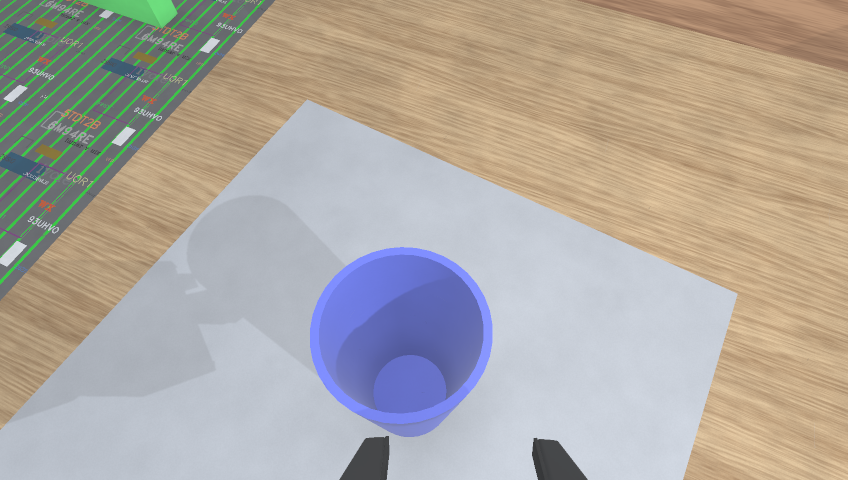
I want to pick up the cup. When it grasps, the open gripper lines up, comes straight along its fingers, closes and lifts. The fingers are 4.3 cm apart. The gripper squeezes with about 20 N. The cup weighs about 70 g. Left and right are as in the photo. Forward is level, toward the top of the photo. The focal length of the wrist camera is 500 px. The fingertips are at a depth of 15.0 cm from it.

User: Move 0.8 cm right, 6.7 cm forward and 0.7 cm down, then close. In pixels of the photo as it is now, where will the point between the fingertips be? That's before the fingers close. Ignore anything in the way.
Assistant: [474, 256]

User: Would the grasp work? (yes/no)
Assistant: no

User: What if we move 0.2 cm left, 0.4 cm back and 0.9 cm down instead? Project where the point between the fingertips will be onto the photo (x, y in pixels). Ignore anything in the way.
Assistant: [451, 461]
